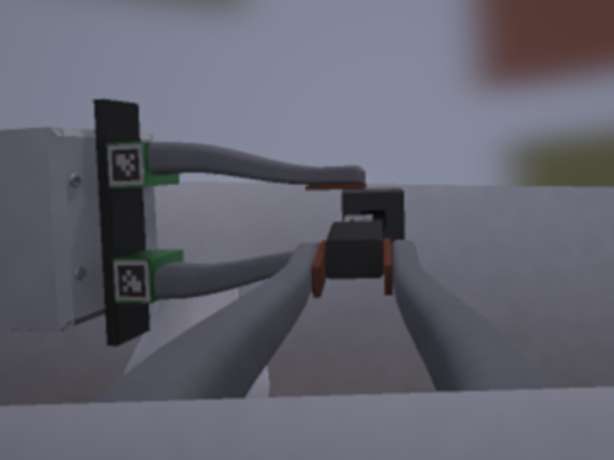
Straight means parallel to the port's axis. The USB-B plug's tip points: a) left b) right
b
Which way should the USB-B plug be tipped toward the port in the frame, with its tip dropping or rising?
dropping
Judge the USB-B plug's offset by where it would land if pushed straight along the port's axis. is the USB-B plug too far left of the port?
yes
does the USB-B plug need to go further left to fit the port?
no
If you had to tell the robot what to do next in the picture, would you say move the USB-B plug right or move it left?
I'd say move it right.
